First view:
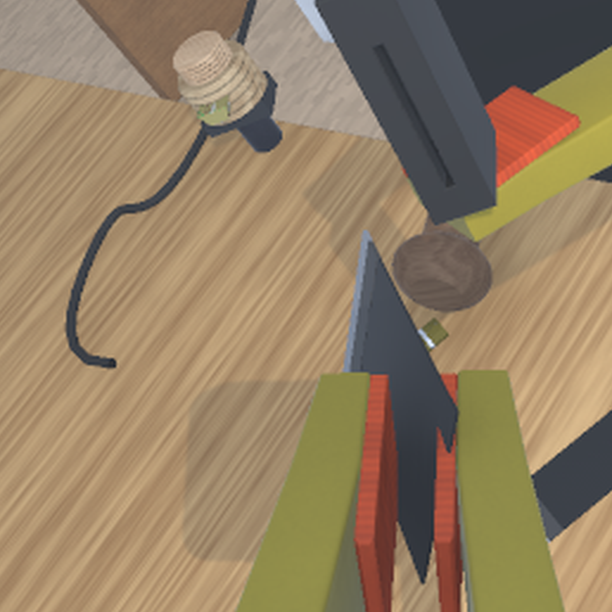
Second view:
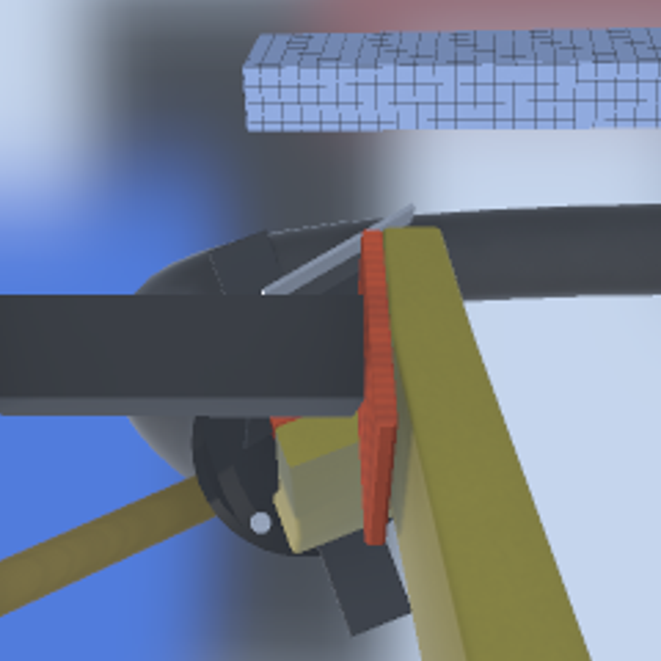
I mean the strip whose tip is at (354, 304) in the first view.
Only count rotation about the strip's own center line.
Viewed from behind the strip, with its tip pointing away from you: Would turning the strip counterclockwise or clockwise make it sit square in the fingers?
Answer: Counterclockwise
